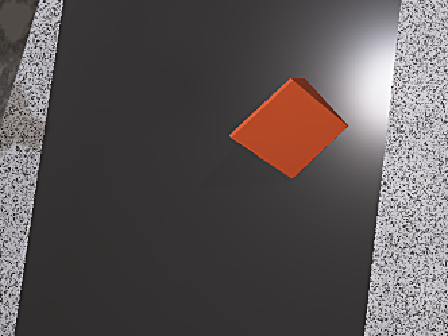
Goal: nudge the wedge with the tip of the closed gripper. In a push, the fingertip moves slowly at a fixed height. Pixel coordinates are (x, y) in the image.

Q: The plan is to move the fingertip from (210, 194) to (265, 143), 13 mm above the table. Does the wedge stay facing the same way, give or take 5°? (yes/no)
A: yes
